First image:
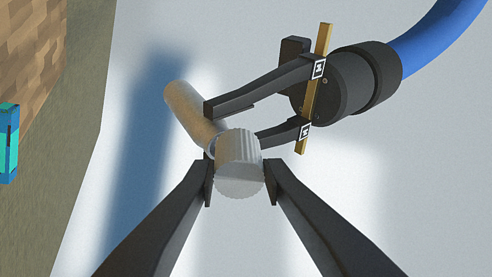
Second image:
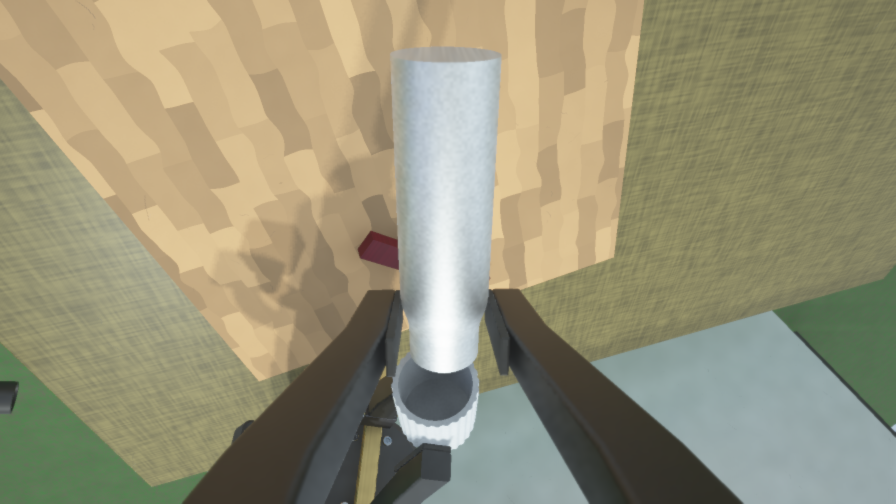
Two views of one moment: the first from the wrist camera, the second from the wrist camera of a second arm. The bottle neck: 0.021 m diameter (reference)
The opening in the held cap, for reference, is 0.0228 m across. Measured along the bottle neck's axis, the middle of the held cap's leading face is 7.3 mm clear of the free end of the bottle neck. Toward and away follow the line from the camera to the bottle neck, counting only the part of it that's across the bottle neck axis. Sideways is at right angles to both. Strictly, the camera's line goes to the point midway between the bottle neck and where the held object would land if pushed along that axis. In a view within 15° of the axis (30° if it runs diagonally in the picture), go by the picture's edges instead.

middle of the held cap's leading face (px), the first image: [237, 146]
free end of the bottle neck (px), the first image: [222, 146]
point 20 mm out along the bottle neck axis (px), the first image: [237, 164]
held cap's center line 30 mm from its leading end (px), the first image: [239, 180]
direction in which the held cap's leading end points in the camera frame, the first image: [-0.05, -0.55, 0.84]
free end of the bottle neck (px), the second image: [443, 350]
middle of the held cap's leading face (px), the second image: [435, 383]
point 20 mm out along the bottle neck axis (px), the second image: [443, 398]
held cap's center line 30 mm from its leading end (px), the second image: [437, 414]
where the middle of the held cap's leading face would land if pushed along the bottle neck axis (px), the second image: [435, 364]
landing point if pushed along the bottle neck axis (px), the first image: [232, 140]
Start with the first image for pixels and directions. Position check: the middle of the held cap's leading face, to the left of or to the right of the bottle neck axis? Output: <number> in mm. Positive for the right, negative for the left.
7
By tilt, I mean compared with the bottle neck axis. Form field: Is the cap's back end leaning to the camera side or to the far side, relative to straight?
The back end leans 15° to the camera side.
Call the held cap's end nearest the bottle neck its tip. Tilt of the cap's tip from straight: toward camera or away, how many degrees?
Away, 15°
